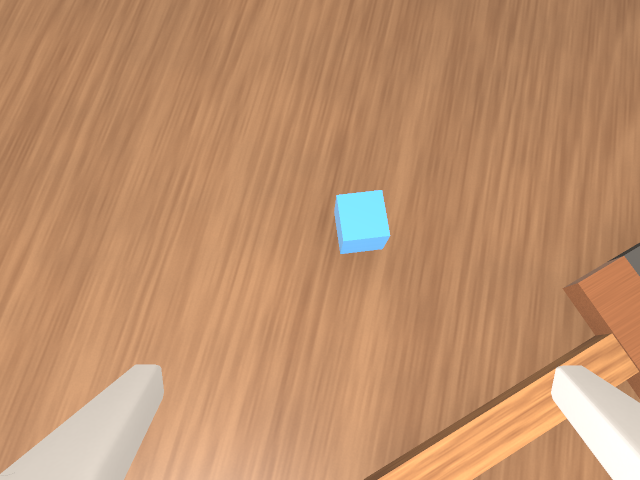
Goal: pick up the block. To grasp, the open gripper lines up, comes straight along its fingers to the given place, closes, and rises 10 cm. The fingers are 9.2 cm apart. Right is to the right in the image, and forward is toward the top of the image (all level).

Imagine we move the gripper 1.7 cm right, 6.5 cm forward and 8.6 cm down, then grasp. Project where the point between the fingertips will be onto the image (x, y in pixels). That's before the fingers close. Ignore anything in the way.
(374, 229)

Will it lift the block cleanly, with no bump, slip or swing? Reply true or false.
true

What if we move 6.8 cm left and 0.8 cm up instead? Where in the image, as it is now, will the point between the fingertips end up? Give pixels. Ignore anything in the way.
(48, 381)

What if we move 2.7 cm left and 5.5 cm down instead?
(265, 377)

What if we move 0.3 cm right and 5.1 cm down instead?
(354, 378)

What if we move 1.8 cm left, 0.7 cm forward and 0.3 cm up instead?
(283, 348)
